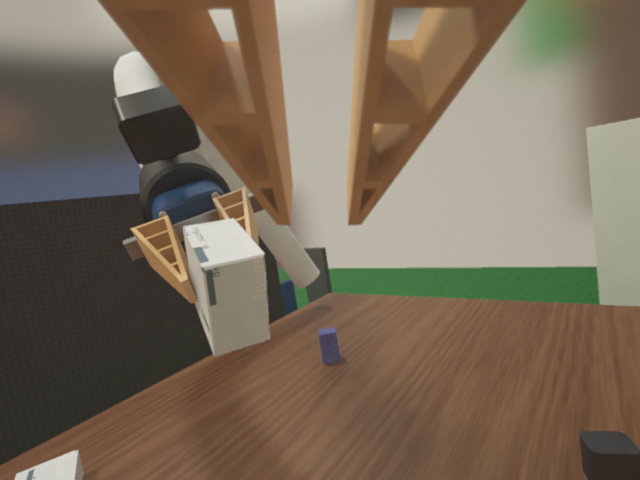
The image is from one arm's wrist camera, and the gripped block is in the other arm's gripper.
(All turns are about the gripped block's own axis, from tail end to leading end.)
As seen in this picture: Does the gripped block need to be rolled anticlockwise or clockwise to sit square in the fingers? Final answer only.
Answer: anticlockwise

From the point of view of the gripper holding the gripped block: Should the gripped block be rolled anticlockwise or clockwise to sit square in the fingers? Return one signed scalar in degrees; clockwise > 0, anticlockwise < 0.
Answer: 14

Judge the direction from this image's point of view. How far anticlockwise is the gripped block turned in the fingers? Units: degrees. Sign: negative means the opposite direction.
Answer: -14

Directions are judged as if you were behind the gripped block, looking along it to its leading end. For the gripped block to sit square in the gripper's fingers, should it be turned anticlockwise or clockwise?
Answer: clockwise
